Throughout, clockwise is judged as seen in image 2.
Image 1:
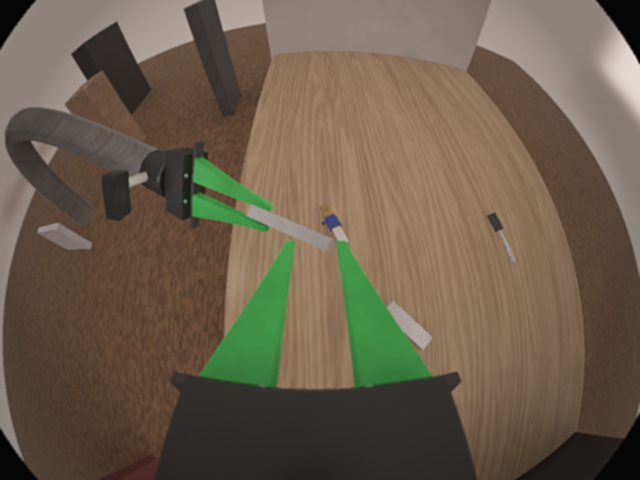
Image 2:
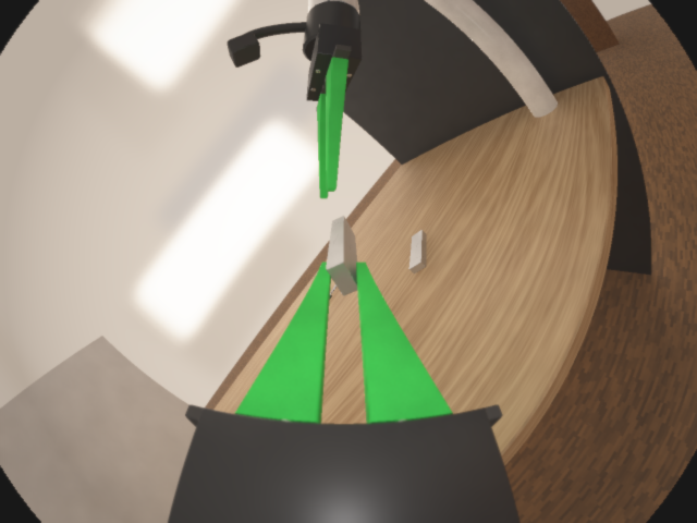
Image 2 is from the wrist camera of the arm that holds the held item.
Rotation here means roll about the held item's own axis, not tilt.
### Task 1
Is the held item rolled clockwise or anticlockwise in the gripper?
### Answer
Anticlockwise
